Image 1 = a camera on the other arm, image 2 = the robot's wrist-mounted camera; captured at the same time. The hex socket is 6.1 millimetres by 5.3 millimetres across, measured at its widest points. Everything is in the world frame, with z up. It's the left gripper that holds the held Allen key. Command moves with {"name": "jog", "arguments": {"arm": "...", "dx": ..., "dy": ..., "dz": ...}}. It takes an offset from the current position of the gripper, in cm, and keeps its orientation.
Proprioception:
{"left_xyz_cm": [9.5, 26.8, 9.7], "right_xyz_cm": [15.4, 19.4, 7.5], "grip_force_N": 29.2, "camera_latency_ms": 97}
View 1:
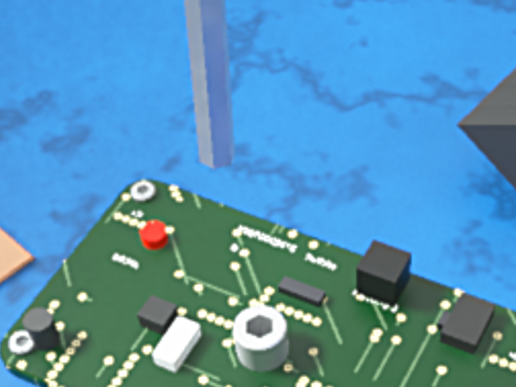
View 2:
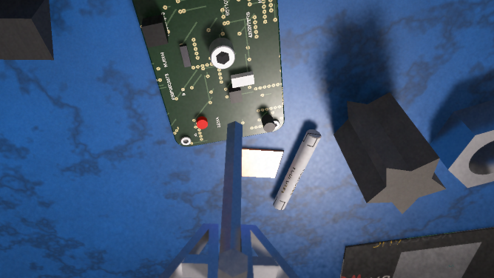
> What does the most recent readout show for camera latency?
97 ms
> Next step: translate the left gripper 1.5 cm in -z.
{"name": "jog", "arguments": {"arm": "left", "dx": 0.0, "dy": 0.0, "dz": -1.5}}
